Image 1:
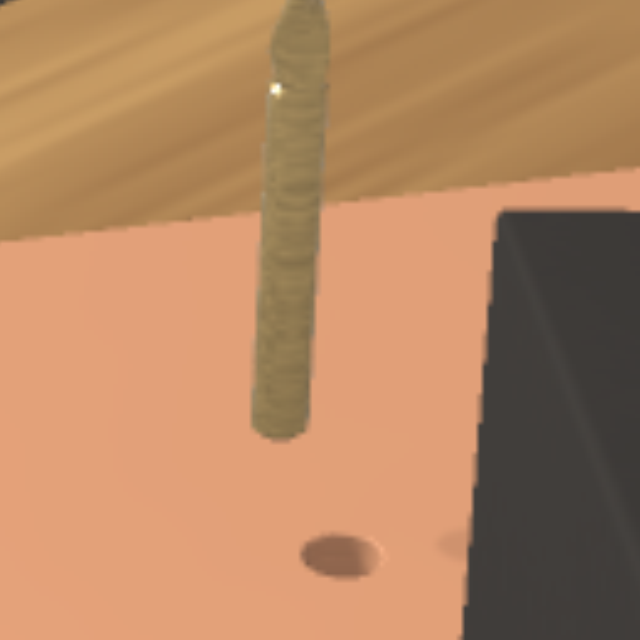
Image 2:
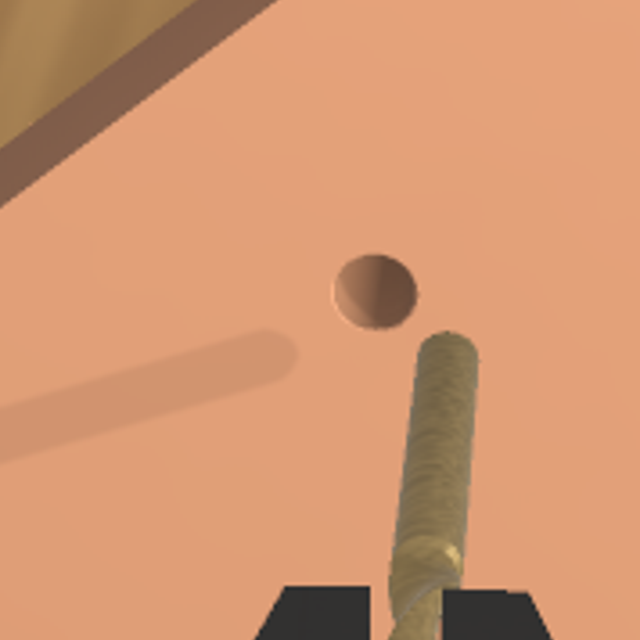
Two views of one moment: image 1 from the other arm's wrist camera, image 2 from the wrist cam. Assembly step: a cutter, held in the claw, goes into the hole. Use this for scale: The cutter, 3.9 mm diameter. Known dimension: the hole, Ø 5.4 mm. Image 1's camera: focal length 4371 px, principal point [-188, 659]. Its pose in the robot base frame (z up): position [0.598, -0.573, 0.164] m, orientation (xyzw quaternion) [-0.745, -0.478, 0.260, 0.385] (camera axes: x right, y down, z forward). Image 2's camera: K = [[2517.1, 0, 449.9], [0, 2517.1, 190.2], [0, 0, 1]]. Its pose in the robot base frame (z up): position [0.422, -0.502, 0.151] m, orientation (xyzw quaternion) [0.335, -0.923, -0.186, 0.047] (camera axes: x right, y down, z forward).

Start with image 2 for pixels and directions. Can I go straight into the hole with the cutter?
No. Move the cutter 5 mm left. Then slide it straight in.
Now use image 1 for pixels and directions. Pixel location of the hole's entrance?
[343, 555]
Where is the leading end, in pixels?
[279, 428]
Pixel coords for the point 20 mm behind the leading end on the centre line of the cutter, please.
[293, 162]
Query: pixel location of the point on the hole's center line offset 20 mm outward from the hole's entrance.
[358, 296]
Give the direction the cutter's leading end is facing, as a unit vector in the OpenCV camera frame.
[0.01, 0.82, 0.57]
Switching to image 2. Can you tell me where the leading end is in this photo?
[448, 357]
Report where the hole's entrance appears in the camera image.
[374, 293]
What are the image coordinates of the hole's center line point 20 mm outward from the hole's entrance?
[351, 436]
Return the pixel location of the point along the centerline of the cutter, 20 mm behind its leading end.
[432, 516]
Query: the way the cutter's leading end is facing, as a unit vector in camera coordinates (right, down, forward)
[0.04, -0.37, 0.93]
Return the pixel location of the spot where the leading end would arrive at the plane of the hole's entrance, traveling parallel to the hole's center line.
[453, 300]
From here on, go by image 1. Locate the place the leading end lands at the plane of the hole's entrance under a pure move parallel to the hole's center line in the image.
[274, 535]
